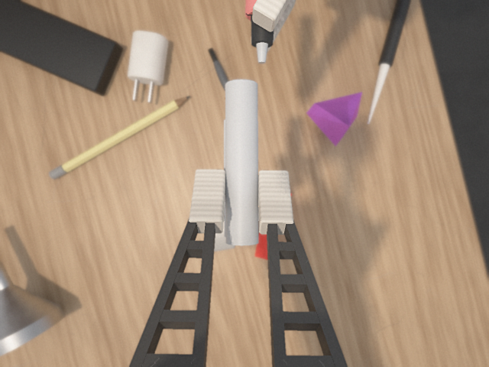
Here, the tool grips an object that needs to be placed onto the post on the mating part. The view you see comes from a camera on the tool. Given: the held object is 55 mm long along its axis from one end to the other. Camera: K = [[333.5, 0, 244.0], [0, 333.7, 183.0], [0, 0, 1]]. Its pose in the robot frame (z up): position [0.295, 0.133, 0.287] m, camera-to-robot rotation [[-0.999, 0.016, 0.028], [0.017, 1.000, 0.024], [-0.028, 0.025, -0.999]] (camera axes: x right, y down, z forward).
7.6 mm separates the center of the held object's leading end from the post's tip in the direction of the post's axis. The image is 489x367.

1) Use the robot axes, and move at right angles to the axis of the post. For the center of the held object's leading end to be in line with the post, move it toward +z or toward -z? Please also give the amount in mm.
0.9 mm -z
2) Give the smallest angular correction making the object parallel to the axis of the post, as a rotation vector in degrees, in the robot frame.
[-4, 0, -1]
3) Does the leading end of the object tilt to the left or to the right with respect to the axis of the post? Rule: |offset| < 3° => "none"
none
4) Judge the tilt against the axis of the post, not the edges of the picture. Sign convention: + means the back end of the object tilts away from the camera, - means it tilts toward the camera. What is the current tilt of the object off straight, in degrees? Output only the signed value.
-4.4
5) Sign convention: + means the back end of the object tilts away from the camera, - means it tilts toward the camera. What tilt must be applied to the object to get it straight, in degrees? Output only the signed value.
+4.4
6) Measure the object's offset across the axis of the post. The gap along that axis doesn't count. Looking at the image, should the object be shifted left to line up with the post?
No
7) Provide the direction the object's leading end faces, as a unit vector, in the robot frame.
[-0.01, -1.00, -0.04]
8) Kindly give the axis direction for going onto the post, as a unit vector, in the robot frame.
[-0.03, -1.00, 0.04]
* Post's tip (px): [261, 62]
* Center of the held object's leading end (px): [241, 84]
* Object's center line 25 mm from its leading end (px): [241, 155]
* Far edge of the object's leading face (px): [241, 88]
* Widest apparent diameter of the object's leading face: 33 px
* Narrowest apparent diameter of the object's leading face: 10 px
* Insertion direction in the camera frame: [0.02, -1.00, -0.07]
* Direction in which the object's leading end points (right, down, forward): [0.00, -1.00, 0.01]
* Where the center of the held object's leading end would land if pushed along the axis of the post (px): [241, 61]
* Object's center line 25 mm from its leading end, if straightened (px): [240, 156]
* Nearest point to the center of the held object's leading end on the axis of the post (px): [261, 84]
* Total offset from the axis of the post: 7.0 mm
